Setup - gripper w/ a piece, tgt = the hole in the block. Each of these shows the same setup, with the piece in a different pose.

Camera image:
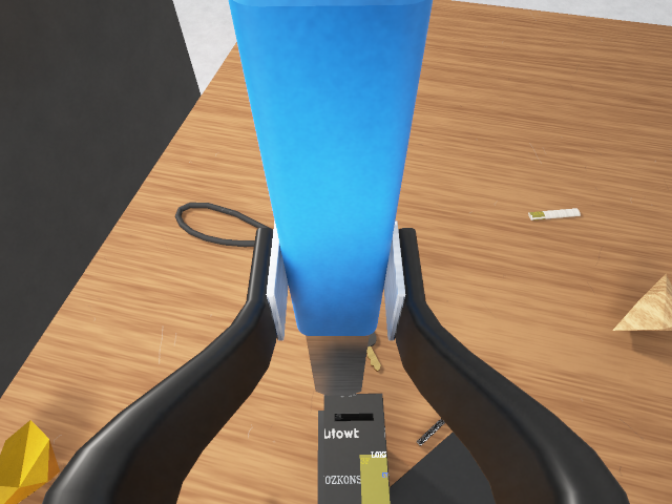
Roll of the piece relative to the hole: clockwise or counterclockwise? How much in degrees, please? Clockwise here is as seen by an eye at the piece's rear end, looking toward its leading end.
1 degree clockwise
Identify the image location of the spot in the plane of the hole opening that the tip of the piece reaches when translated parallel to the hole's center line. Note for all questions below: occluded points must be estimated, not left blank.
(338, 420)

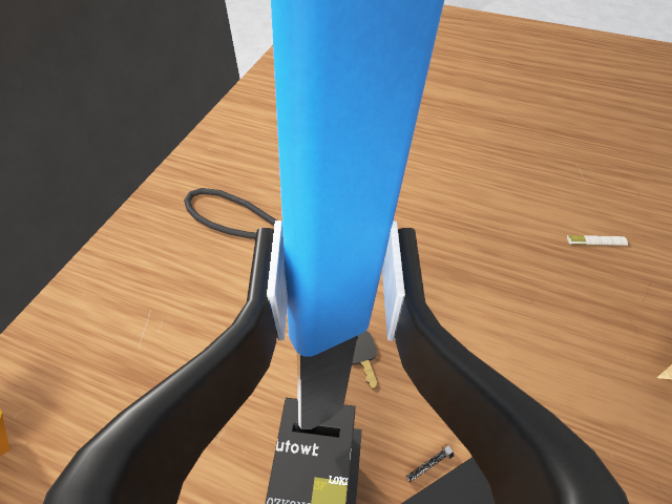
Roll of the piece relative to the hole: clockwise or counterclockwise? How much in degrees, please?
35 degrees counterclockwise
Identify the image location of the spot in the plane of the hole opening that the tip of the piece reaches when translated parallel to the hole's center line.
(321, 428)

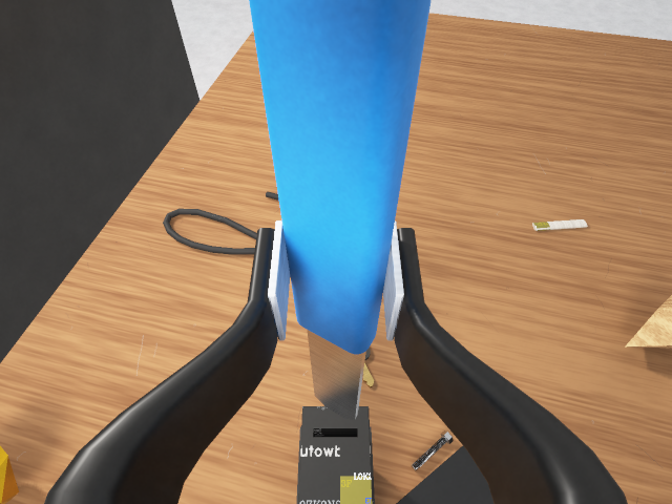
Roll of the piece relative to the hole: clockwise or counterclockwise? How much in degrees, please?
31 degrees clockwise
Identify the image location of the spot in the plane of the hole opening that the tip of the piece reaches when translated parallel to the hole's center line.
(335, 427)

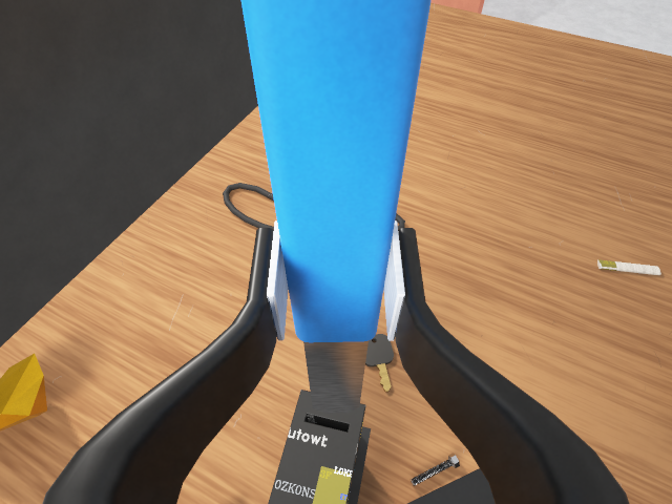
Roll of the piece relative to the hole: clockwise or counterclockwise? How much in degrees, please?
14 degrees counterclockwise
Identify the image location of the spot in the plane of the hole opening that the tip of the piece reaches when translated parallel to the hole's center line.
(335, 424)

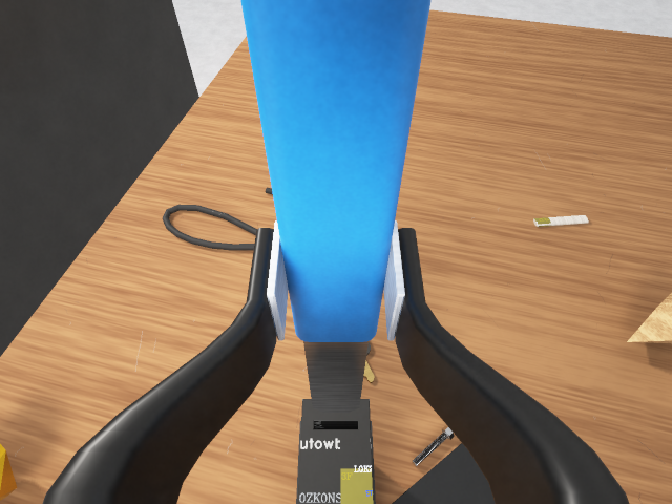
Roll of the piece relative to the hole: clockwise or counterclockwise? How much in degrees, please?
0 degrees
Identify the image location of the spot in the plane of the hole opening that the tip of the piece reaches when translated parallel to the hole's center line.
(335, 425)

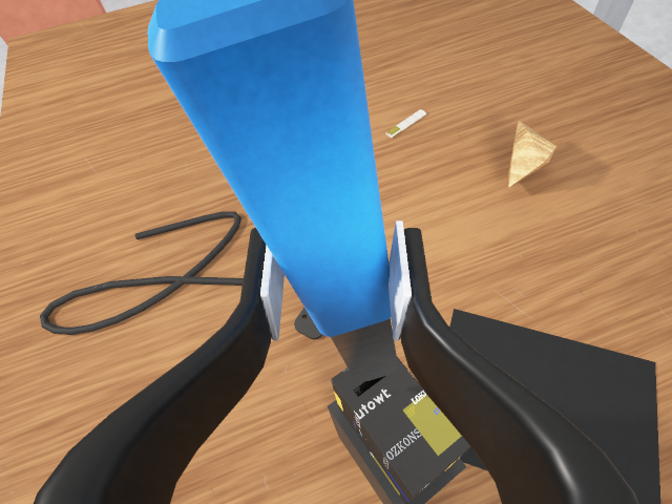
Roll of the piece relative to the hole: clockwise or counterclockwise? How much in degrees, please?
21 degrees clockwise
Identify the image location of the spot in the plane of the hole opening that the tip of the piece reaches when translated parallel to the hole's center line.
(377, 384)

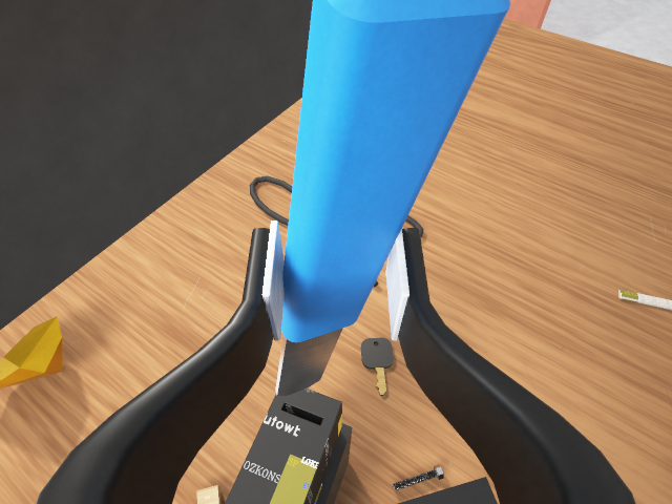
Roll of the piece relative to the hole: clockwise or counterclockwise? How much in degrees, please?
44 degrees counterclockwise
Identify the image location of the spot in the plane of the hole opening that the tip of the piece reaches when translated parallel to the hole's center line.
(300, 409)

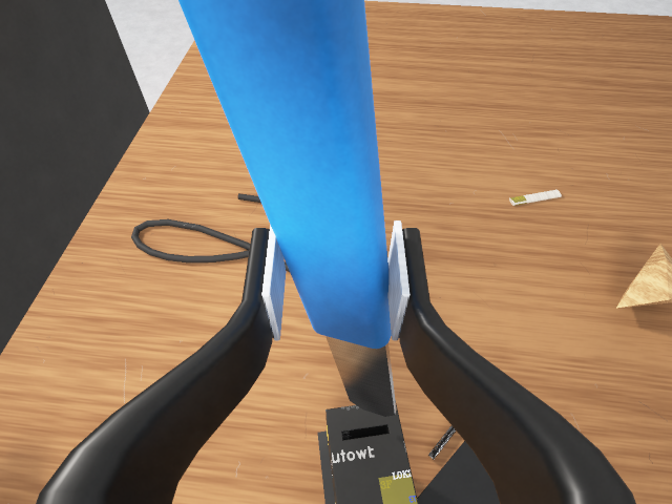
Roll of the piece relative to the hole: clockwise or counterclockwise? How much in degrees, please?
28 degrees clockwise
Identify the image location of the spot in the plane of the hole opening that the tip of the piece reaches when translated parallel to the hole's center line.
(372, 420)
